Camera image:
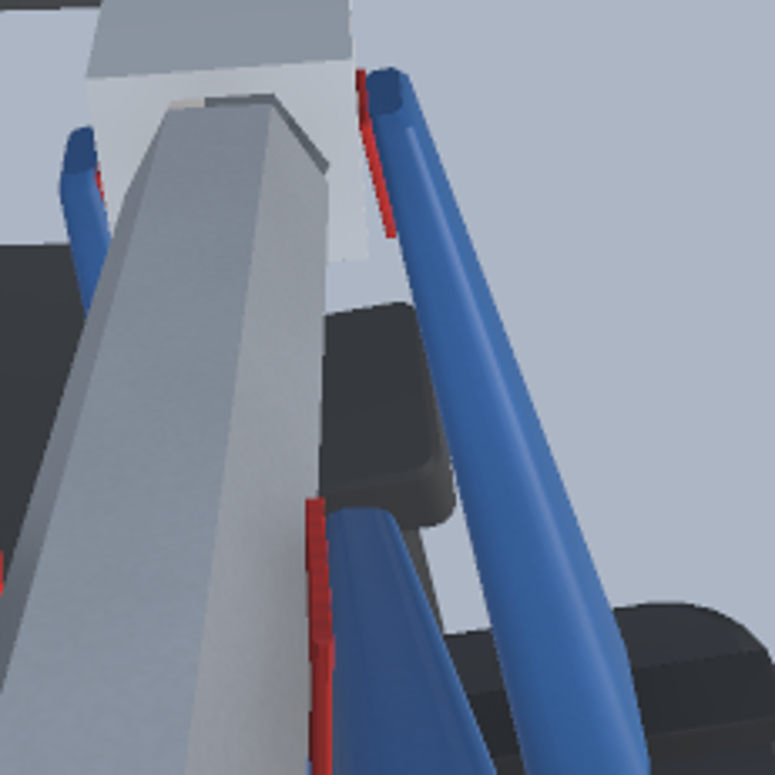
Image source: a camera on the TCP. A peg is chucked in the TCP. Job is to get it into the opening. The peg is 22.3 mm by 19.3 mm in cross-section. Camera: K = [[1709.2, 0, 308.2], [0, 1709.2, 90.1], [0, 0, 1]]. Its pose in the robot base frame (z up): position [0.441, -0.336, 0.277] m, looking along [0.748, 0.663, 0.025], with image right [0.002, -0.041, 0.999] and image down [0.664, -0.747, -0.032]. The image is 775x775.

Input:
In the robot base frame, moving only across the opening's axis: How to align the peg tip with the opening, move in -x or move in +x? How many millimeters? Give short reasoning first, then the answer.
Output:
Move right ≈ 0.3 mm, along [0.07, -0.06, 1.00]
Move away from the camera ≈ 2.2 mm, along [0.94, -0.33, -0.09]
x: 0.3 × 0.07 + 2.2 × 0.94 = 2.1 mm
Answer: +x, 2.1 mm
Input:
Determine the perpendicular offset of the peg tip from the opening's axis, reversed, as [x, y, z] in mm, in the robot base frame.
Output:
[2.1, -0.7, 0.1]
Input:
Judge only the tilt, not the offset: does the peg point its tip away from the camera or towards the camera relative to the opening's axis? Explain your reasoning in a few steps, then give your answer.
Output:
Tip at (226, 189)
50 mm back along its center line: (183, 440)
If it were straight, that would be at (207, 511)
The difference has a component of 64.9 px towards the camera
At about 9.34 px/mm, that's 64.9 / 9.34 = 6.9 mm
Its tail end leans asin(6.9 / 50) = 8° that way, so its tip points away from the camera
Answer: away
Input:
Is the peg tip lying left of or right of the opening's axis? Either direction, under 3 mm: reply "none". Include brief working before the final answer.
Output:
Tip at (226, 189), opening at (231, 172)
Gap along the axis ≈ 7.1 mm
Pushed straight in, it lands at (229, 155)
Its miss has a component of 3.0 px left
Scale that way ≈ 8.91 px/mm
Offset = 3.0 / 8.91 = 0.3 mm
Answer: none
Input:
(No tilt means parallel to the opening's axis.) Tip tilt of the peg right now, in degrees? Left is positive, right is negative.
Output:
-3°
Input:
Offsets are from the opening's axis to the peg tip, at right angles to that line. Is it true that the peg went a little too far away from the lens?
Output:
No
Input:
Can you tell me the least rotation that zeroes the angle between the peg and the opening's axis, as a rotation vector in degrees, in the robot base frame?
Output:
[-2, 0, 8]
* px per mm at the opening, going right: 8.9
